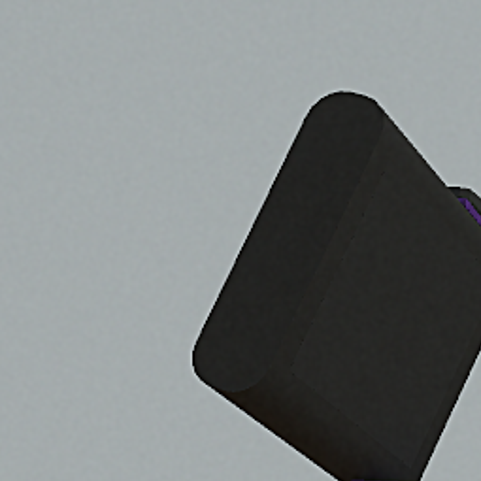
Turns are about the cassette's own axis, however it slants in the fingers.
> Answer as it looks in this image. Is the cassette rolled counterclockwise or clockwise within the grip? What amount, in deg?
Clockwise, 16 degrees
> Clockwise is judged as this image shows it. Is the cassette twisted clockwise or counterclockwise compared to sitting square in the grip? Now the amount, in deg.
Clockwise, 16 degrees
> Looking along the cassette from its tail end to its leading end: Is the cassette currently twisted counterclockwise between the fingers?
Yes
